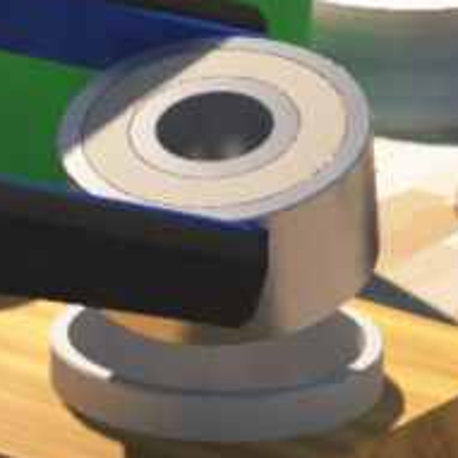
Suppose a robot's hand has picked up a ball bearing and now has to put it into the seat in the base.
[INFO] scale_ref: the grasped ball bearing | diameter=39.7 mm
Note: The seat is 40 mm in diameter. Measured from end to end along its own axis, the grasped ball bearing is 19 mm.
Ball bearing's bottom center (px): [229, 247]
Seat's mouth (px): [218, 334]
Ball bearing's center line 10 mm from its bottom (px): [221, 186]
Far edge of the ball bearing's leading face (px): [225, 156]
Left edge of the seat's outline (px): [67, 329]
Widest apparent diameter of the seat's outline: 300 px
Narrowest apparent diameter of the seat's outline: 106 px
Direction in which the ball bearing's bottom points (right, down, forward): [0.01, 0.72, 0.69]
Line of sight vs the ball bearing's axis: 51.8°
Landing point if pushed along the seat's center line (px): [226, 345]
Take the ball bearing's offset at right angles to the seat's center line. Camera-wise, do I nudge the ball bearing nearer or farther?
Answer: farther
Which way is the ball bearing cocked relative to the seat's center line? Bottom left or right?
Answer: Right
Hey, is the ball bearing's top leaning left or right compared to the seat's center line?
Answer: Left
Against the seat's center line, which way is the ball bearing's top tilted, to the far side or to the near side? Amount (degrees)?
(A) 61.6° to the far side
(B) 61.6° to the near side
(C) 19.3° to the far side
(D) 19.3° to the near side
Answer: D
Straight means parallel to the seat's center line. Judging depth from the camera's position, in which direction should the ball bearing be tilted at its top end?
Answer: Away from the camera's position
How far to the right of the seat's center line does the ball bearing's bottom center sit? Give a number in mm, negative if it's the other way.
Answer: 1.1
